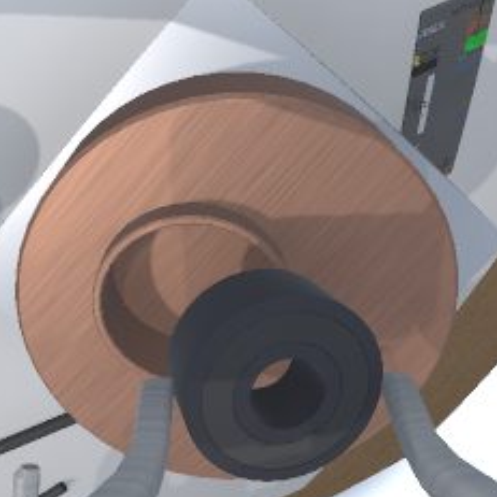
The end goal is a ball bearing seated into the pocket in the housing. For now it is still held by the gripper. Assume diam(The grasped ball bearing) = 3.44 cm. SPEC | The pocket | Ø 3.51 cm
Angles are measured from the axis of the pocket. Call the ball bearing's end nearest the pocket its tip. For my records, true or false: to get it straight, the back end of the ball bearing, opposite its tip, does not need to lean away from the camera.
False
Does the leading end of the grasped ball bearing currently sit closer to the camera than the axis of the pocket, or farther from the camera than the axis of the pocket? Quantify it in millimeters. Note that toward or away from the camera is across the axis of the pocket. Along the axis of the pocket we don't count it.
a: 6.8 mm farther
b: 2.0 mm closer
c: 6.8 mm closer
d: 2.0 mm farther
a
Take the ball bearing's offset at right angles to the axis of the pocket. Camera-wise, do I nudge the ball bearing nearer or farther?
nearer
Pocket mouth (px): (192, 309)
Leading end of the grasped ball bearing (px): (259, 356)
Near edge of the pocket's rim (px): (188, 225)
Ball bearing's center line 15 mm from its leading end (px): (284, 389)
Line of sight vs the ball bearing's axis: 28.0°
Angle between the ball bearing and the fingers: 16.6°
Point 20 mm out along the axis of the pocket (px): (189, 368)
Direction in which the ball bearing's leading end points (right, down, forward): [-0.22, -0.04, 0.98]
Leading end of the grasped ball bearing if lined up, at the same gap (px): (191, 328)
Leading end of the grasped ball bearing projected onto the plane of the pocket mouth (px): (256, 337)
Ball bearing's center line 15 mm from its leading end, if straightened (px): (264, 405)
